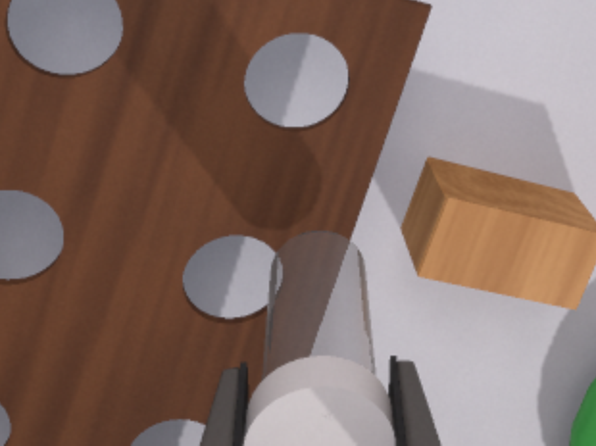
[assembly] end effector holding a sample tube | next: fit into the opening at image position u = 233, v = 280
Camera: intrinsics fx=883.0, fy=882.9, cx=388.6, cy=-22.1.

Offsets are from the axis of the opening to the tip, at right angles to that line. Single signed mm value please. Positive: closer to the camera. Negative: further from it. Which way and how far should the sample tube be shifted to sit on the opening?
-5.9

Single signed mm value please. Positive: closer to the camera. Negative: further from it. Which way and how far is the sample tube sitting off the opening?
5.9

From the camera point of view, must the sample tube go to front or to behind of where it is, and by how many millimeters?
To behind, 5.9 mm

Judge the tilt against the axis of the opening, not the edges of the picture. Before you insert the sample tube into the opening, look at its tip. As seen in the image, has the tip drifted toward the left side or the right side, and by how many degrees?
The right side, 5 degrees

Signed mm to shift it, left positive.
16.6 mm

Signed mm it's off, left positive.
-16.6 mm
